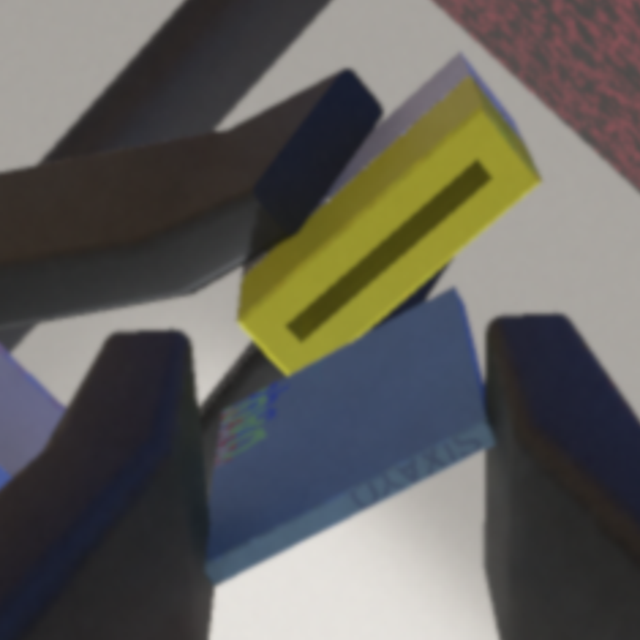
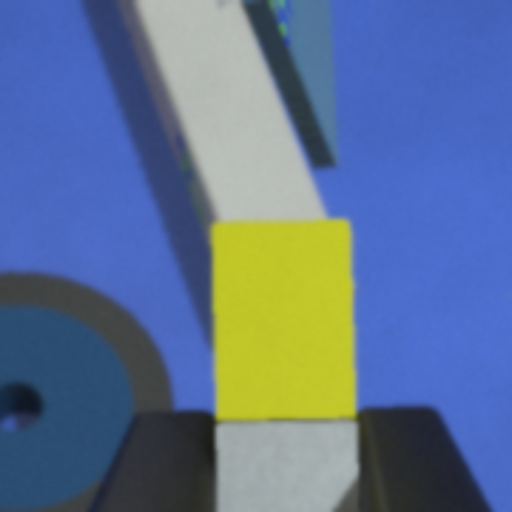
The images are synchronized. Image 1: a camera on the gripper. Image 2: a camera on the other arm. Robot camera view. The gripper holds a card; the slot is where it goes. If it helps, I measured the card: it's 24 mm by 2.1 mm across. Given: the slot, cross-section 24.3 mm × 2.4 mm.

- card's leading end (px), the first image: (342, 358)
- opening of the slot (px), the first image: (386, 253)
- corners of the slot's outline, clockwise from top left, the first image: (284, 325), (477, 158), (493, 178), (301, 343)
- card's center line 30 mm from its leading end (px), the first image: (345, 495)
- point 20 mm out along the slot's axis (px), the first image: (396, 324)
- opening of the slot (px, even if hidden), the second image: (283, 308)
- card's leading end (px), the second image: (293, 93)
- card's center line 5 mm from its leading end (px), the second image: (290, 28)
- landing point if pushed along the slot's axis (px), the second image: (298, 270)
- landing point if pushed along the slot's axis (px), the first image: (339, 309)
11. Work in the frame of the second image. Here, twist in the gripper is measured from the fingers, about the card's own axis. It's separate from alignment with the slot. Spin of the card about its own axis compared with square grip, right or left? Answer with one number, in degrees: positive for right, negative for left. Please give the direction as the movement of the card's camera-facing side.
27
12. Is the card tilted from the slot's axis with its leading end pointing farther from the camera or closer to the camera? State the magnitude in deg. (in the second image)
0°
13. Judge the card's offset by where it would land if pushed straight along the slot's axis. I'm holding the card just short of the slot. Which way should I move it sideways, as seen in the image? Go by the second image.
Left.
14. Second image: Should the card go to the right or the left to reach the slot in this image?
The left
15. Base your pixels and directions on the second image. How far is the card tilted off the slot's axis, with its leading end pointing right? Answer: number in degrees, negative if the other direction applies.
1
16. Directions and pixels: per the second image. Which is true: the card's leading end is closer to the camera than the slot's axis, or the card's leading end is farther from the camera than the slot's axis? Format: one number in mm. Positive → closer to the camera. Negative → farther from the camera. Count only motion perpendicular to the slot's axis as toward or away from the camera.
7
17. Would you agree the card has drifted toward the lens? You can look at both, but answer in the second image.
Yes
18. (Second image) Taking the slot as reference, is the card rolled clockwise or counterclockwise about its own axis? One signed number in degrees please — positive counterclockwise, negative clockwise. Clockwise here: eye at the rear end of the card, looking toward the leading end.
-12
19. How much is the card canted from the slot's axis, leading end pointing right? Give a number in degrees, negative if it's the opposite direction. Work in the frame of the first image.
0
